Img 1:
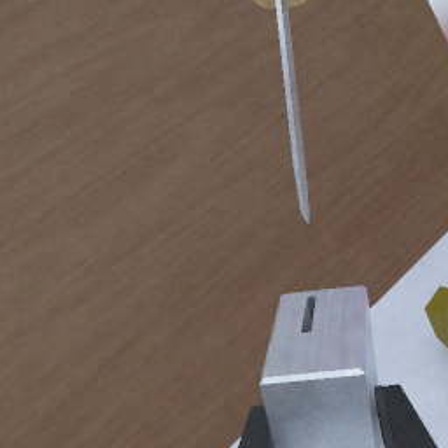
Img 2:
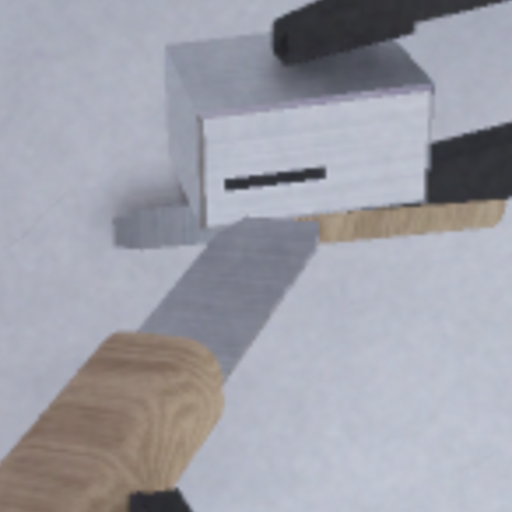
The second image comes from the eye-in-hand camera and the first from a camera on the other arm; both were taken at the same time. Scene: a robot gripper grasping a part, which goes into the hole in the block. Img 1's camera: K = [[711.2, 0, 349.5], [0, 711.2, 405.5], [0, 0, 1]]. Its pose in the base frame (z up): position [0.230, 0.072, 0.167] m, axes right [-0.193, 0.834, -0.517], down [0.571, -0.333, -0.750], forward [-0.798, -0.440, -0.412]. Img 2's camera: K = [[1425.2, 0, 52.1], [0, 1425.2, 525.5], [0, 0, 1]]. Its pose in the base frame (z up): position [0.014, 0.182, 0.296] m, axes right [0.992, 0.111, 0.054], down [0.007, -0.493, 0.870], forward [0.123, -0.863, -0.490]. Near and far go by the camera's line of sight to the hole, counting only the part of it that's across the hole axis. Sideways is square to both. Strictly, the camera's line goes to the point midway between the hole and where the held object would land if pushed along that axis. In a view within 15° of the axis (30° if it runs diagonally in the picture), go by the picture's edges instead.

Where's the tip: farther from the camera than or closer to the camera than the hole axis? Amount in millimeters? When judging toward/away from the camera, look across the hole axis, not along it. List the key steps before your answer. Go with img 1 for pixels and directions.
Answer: Img 1: tip at (305, 217), hole at (308, 313)
Img 2: tip at (282, 220), hole at (275, 178)
Let g be the gap along the axis, d the offset away from img 1's camera, and s the offset to the right in img 1
s ≈ 3.0 mm
In img 1 it looks 21.4 mm out along the axis: 0.9 g + 0.44 d = 21.4
In img 2 it looks -2.3 mm across the axis (right is positive): -0.95 d + 0.32 s = -2.3
Solving: g = 22.1 mm, d = 3.4 mm
Answer: 3.4 mm farther
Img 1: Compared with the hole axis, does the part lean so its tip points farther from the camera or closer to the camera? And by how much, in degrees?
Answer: 31 degrees closer
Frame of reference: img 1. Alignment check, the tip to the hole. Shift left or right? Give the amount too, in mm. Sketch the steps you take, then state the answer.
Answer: Tip at (305, 217), hole at (308, 313)
Gap along the axis ≈ 22.1 mm
Pushed straight in, it lands at (320, 305)
Its miss has a component of 12.3 px right
Scale that way ≈ 4.16 px/mm
Offset = 12.3 / 4.16 = 3.0 mm
Answer: 3.0 mm left
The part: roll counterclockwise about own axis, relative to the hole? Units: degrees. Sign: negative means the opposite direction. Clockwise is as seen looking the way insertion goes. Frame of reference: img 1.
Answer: +3
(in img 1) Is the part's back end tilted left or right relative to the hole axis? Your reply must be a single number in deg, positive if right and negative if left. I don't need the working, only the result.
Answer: +4
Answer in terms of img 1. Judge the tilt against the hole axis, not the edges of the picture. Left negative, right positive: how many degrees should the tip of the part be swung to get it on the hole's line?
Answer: 4°
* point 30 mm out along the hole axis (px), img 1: (286, 188)
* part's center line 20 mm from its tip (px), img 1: (295, 127)
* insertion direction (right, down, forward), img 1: [0.13, 0.82, 0.56]
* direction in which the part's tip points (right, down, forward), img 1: [0.11, 0.99, 0.04]
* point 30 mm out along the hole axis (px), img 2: (316, 251)
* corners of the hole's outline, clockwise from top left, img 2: (224, 179), (326, 166), (326, 178), (224, 191)
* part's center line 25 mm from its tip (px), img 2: (228, 290)
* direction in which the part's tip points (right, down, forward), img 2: [0.44, -0.58, 0.69]
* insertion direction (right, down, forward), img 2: [-0.10, -0.59, 0.80]
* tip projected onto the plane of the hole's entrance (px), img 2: (254, 168)
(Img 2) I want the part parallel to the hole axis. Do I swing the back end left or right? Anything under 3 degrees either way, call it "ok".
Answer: right
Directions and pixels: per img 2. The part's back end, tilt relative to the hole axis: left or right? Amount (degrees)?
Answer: 28 degrees left
